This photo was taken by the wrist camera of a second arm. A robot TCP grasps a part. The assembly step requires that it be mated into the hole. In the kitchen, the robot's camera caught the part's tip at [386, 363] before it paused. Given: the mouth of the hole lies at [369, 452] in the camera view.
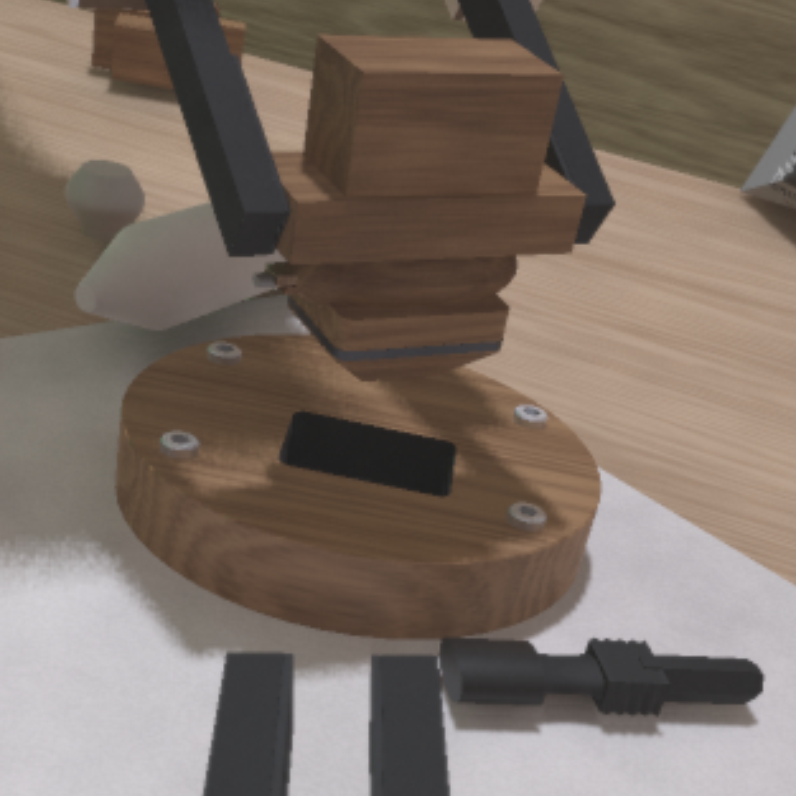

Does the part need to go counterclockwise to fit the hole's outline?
No
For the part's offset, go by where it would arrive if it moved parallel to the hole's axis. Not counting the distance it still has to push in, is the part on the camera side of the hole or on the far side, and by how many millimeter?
On the camera side, 6.7 mm.
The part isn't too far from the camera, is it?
No, it isn't.
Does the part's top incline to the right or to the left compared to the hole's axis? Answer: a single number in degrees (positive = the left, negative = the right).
1
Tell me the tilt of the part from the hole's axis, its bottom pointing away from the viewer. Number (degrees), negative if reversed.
3
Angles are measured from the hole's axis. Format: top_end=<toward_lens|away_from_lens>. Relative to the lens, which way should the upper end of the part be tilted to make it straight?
top_end=away_from_lens
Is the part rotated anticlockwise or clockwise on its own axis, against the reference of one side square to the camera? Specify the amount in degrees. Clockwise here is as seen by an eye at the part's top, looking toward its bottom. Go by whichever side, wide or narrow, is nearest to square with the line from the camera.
30° anticlockwise
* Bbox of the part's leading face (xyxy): [334, 346, 439, 382]
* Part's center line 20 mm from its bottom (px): [407, 248]
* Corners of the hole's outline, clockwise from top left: [295, 409], [457, 442], [450, 499], [275, 463]
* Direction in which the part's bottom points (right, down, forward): [-0.14, 0.75, 0.65]
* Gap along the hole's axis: 19.9 mm
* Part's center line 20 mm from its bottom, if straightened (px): [409, 246]
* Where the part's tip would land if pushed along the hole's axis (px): [366, 468]
